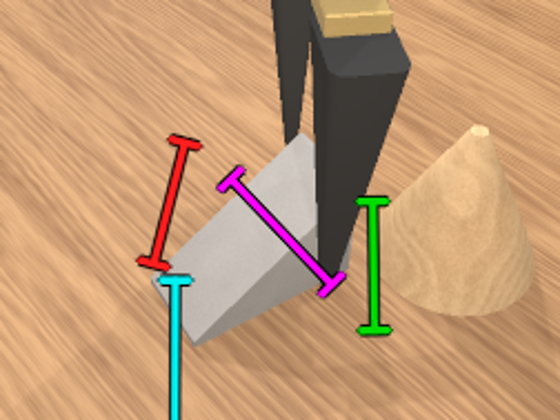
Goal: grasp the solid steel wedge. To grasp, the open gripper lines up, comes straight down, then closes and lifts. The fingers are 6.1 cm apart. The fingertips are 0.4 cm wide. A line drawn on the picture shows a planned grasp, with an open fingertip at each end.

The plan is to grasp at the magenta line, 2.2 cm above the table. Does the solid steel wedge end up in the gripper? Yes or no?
Yes
